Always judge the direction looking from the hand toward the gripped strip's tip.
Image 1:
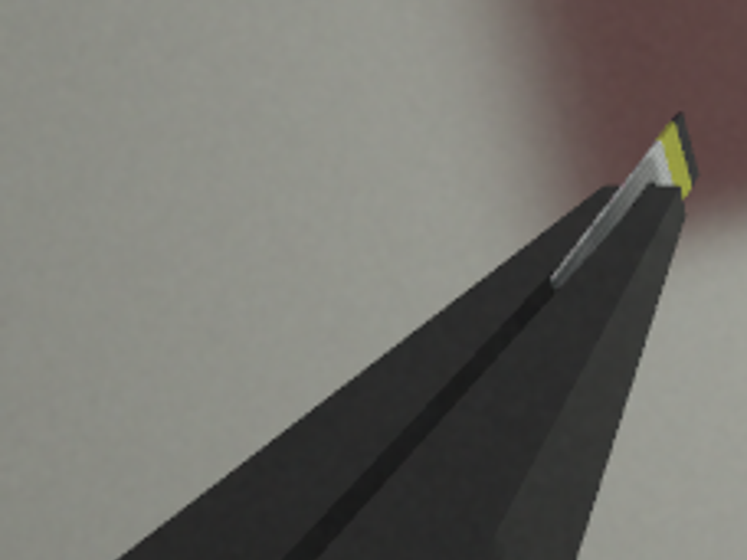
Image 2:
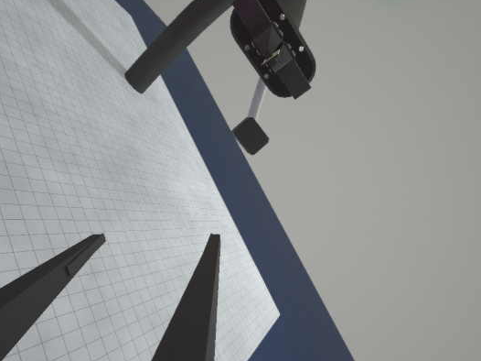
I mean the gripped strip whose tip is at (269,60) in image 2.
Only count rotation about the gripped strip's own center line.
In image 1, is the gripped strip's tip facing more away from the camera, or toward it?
Away
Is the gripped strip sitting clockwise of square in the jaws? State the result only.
No
